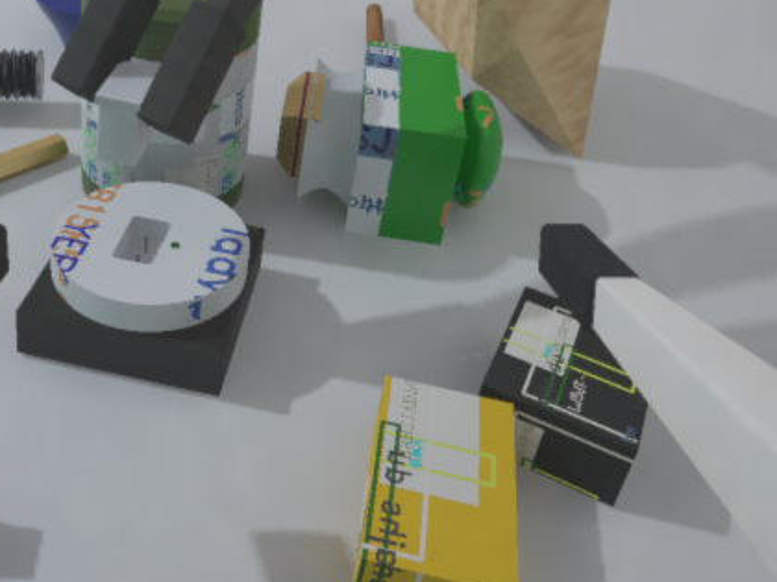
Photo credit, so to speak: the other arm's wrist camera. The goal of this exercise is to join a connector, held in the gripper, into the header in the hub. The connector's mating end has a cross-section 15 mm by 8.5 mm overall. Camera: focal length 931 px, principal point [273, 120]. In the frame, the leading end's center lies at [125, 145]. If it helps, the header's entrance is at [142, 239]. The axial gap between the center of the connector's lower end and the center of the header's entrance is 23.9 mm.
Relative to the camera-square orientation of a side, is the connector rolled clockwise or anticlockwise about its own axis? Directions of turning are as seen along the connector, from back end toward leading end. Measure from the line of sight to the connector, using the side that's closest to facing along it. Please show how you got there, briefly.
Across its leading end, its midline runs from [105, 141] to [145, 149]
Square to the camera, that would run from [104, 144] to [146, 146]
So it's rolled about 15° clockwise
Answer: clockwise
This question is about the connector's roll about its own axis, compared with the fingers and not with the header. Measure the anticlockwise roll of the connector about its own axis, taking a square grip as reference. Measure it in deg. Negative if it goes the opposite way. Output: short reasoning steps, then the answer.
Across its leading end, its midline runs from [105, 141] to [145, 149]
Square in the fingers, that would run from [109, 138] to [142, 152]
So it's rolled about 20° anticlockwise
Answer: +20
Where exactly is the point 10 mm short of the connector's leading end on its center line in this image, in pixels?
[128, 103]
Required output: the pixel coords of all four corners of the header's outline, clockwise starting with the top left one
[133, 215], [172, 222], [152, 265], [110, 256]
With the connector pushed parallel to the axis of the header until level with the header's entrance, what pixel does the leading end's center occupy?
[123, 237]
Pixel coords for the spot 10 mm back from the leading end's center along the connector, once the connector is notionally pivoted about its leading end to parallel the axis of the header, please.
[127, 103]
